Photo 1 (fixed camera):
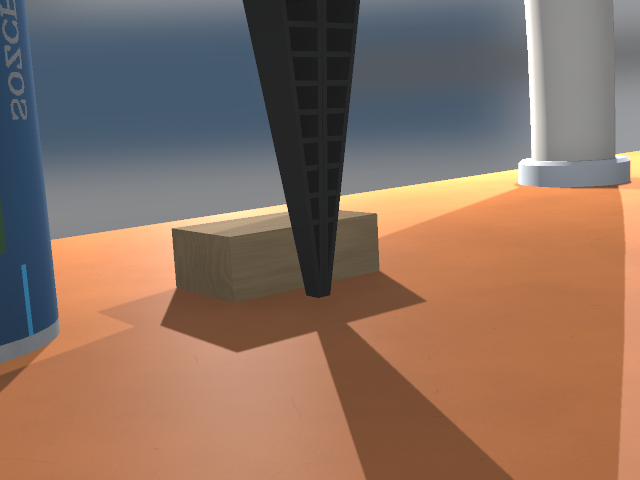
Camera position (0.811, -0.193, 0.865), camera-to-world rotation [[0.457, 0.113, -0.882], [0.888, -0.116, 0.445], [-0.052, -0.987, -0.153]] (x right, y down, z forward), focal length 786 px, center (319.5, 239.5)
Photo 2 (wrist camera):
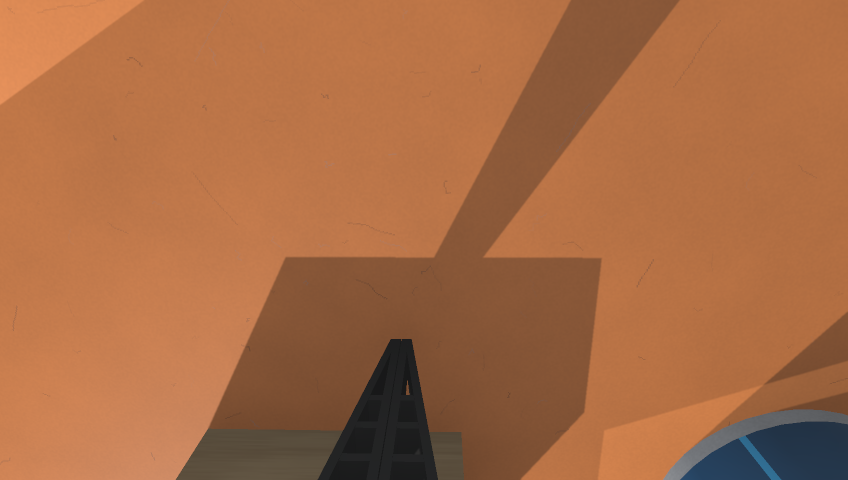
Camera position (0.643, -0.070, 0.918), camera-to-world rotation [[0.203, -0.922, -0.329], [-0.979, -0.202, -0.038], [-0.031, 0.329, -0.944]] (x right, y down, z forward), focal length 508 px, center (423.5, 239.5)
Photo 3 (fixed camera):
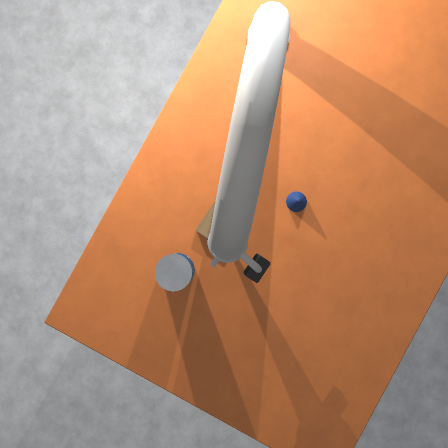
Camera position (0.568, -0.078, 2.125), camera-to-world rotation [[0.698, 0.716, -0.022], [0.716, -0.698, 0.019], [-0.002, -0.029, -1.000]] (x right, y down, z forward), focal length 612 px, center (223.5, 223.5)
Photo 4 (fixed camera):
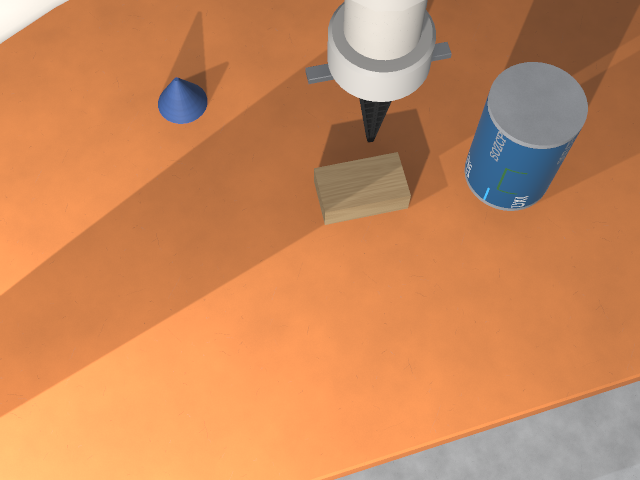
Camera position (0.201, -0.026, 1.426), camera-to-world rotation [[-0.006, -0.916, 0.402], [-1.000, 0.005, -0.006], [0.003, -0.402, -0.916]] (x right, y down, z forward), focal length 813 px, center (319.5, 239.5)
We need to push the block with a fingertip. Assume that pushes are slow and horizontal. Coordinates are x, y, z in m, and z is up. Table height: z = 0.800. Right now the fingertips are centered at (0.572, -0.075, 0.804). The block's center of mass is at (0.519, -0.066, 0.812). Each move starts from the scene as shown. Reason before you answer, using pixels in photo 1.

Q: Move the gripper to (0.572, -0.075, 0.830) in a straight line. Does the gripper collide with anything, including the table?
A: Path of the gripper's tip: (318, 295) to (314, 221)
Height above the table: 0.004 m to 0.030 m
Nothing is in the way.
Answer: No.

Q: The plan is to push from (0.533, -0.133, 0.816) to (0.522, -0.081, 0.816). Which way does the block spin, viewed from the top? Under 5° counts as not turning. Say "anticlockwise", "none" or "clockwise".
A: Center of mass: (278, 249)
Path: (121, 268) to (246, 246)
The line of the push goes through the center of mass.
That leaves almost no lever to turn it.
Answer: none

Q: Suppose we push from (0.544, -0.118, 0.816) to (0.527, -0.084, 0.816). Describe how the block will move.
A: Center of mass: (278, 249)
Path: (170, 267) to (243, 249)
The line of the push goes through the center of mass.
That leaves almost no lever to turn it.
Answer: It slides along with almost no turn.
